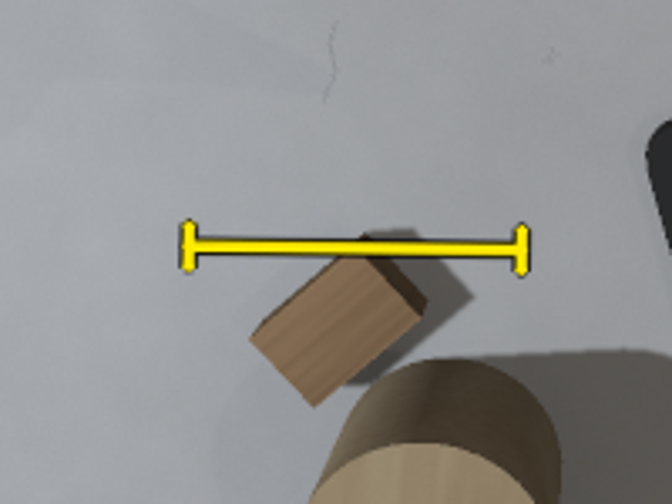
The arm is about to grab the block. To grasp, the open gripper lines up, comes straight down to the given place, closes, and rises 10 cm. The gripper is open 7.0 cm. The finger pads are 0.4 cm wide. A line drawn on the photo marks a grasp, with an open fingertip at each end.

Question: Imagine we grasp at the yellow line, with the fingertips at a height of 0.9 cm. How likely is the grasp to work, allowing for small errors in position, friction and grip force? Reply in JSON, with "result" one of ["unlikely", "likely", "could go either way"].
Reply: {"result": "unlikely"}
